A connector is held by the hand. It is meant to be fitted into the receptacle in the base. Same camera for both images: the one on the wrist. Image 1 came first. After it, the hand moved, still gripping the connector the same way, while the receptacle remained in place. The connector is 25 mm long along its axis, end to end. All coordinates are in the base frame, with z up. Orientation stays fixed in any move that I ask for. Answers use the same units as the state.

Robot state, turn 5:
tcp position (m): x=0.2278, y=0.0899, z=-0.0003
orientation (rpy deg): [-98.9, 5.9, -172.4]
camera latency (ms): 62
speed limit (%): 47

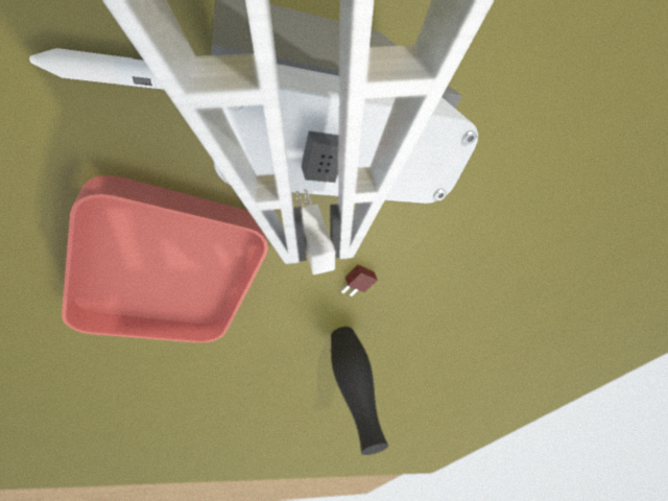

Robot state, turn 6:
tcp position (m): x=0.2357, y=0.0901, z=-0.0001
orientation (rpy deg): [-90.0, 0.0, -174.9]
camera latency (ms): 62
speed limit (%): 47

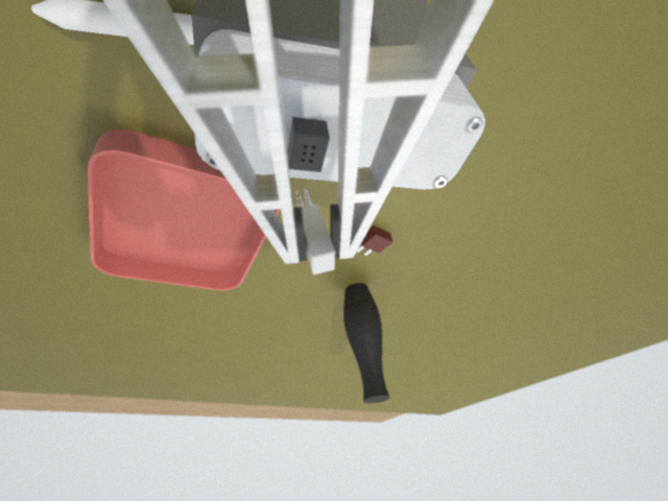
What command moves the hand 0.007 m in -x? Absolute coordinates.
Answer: x=0.2287, y=0.0901, z=-0.0001
